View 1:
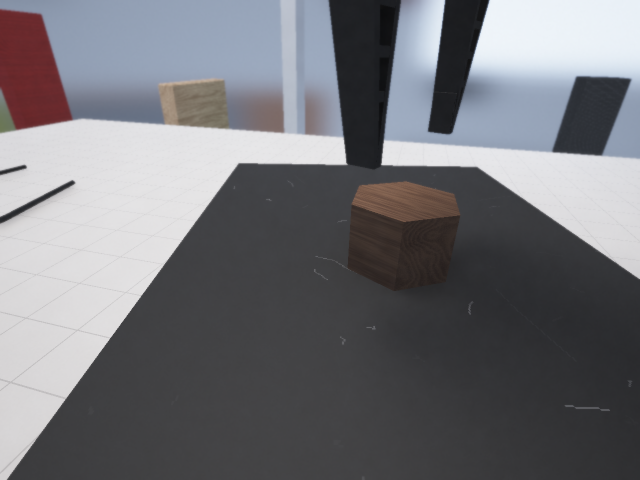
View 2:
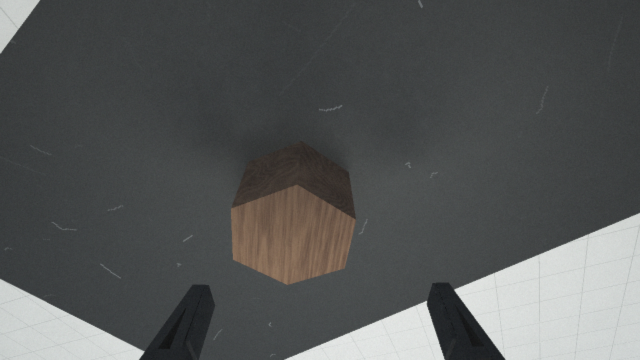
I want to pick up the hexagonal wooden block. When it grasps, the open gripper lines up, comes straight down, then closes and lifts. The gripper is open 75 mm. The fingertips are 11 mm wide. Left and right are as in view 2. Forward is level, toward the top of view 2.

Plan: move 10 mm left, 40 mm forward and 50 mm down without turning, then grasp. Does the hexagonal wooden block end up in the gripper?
No
